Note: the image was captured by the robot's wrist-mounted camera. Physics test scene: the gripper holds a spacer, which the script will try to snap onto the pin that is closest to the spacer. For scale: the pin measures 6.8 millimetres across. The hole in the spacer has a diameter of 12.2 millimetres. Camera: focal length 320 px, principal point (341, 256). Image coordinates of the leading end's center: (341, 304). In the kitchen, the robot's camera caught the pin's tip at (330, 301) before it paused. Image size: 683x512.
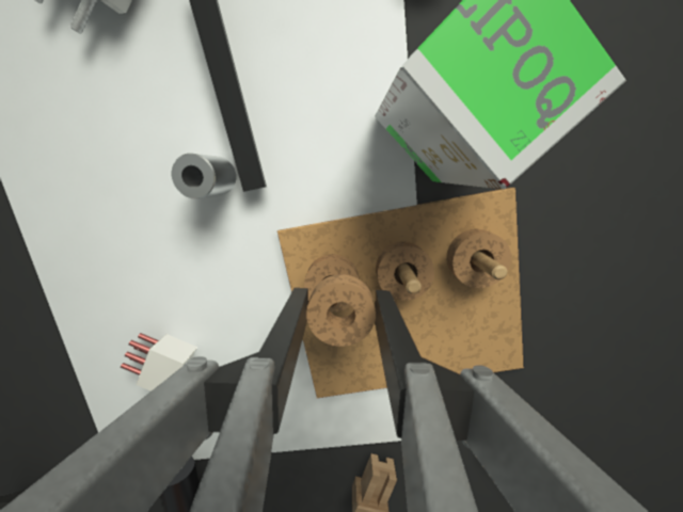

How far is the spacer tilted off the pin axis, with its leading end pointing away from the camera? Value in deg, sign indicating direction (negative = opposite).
0.0
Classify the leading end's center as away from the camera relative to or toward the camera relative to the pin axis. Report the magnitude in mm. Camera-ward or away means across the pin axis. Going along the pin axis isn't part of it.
away, 0.5 mm
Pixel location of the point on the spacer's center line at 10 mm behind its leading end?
(341, 314)
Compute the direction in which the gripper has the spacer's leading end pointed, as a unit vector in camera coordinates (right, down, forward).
[0.01, -0.26, 0.97]
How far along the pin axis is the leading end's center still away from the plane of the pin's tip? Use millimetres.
1.3 mm
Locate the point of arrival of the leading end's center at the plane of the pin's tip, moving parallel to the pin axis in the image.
(341, 303)
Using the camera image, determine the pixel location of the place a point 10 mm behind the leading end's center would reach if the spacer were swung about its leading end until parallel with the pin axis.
(341, 314)
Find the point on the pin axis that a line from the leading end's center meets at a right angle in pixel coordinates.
(330, 302)
